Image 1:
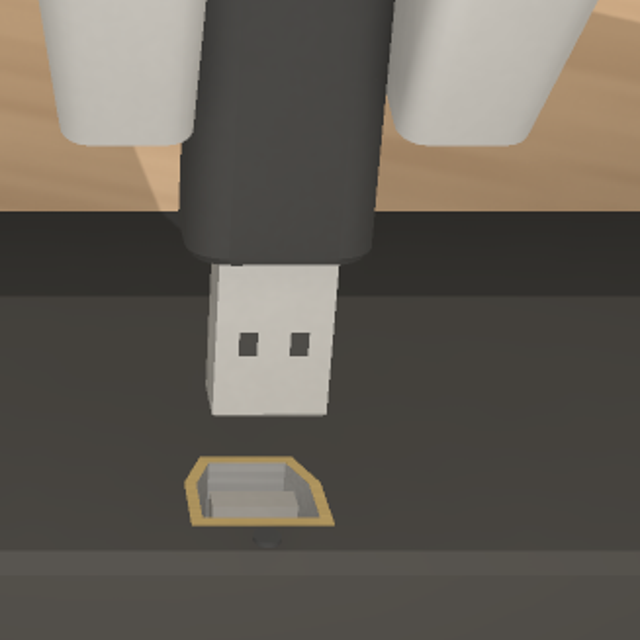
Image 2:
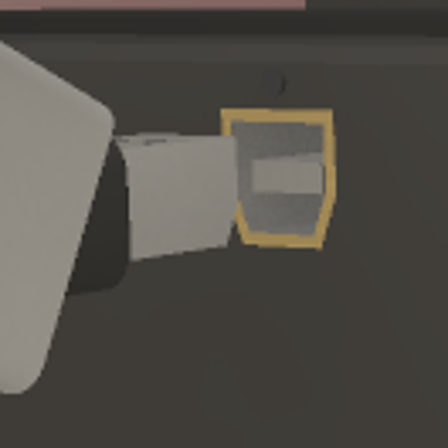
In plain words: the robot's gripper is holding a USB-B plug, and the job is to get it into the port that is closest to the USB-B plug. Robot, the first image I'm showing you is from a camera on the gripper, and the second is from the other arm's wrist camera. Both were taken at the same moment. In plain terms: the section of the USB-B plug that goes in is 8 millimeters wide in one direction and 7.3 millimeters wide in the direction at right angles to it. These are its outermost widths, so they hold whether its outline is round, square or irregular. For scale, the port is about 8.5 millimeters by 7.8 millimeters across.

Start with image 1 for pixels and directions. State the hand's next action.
It's lined up and straight, so push it straight in.
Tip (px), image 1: (261, 393)
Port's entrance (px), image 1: (254, 489)
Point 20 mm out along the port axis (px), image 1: (270, 241)
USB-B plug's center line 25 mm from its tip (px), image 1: (283, 54)
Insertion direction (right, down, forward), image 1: [0.00, 0.92, 0.39]
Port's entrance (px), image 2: (279, 178)
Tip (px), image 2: (195, 189)
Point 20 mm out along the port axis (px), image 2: (64, 206)
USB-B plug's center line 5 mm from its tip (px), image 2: (142, 196)
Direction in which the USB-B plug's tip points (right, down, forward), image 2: [0.52, -0.11, 0.85]
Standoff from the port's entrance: 8.1 mm
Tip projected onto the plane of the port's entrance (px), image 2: (278, 178)
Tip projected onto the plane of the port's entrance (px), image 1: (255, 489)
